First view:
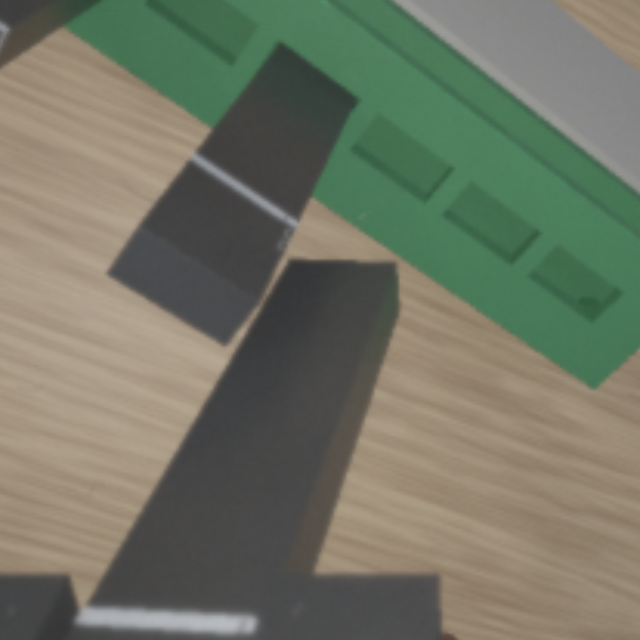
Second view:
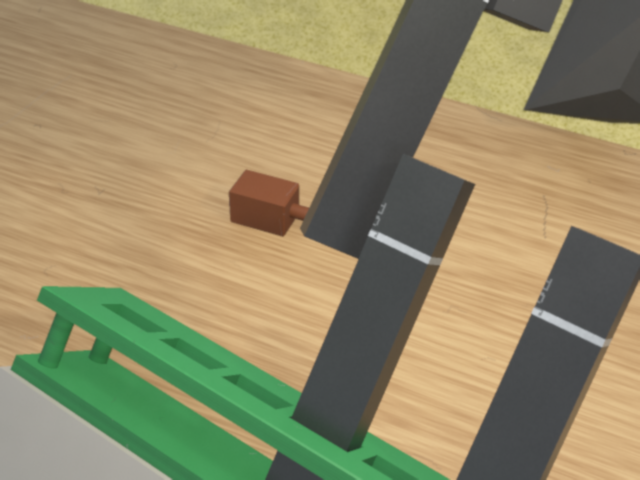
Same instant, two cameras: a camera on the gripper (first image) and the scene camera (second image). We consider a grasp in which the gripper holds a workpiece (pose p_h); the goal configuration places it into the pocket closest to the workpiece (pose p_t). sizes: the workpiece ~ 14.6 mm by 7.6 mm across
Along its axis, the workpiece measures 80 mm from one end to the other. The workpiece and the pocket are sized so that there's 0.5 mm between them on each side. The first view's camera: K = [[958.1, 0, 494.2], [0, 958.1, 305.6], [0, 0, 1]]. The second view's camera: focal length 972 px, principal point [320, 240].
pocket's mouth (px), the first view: [402, 159]
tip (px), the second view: [331, 244]
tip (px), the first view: [345, 284]
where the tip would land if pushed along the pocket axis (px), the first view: [383, 172]
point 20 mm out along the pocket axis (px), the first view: [385, 213]
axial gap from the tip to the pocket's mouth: 36.6 mm
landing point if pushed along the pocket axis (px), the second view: [269, 391]
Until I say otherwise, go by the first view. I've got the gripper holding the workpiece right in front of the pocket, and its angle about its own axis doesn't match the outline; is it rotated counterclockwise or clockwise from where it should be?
It's rotated 39° counterclockwise from where it should be.
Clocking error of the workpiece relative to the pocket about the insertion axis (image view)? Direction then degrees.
CCW 39 deg
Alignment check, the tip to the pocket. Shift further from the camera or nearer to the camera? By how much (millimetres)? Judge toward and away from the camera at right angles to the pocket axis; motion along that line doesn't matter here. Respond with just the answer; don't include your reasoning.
nearer, 3.3 mm
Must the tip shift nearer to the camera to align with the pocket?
yes
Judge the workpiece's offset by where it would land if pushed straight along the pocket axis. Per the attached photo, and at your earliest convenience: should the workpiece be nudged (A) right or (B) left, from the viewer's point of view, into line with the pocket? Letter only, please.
A
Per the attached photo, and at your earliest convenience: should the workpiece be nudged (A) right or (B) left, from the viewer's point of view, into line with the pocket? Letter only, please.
A
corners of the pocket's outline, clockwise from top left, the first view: [378, 112], [454, 168], [424, 204], [349, 150]
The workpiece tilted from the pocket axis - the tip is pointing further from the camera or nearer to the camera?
further
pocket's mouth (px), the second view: [257, 391]
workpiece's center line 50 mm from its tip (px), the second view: [429, 36]
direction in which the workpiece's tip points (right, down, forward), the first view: [0.08, -0.49, 0.87]
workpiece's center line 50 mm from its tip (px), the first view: [227, 546]
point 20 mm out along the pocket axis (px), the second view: [291, 310]
